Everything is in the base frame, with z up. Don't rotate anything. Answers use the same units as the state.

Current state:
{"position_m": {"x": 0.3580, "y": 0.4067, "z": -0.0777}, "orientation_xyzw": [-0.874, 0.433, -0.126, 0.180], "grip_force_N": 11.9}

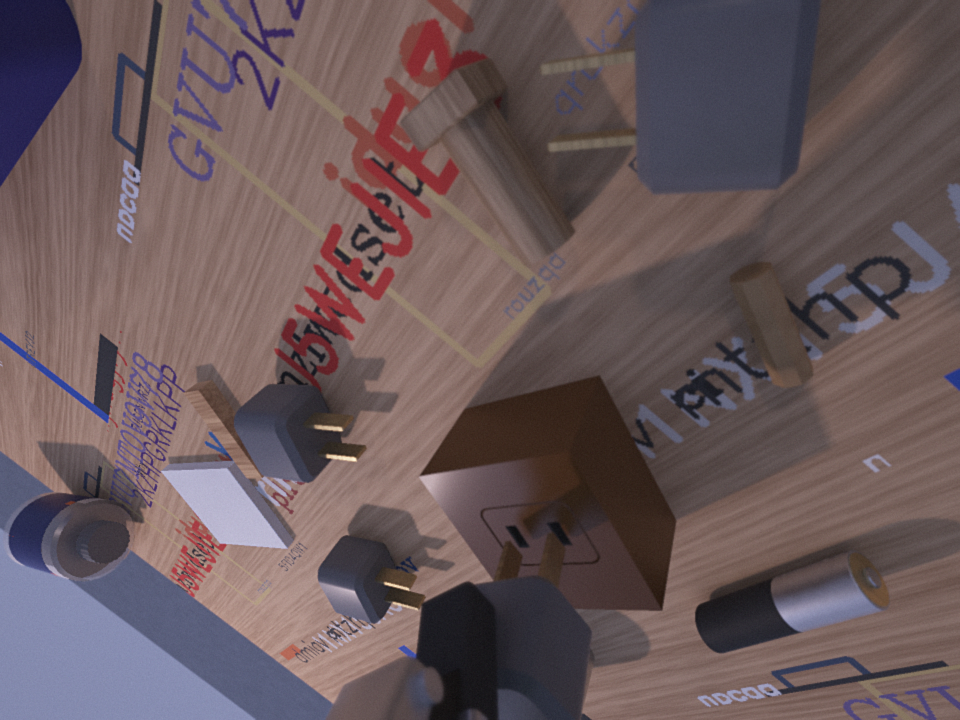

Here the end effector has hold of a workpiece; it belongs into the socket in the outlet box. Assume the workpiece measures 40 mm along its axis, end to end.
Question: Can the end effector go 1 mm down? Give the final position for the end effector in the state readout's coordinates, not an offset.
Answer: {"x": 0.3580, "y": 0.4067, "z": -0.0787}
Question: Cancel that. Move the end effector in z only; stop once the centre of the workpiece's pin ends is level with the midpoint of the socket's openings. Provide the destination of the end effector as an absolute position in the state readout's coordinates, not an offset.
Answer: {"x": 0.3580, "y": 0.4067, "z": -0.0803}
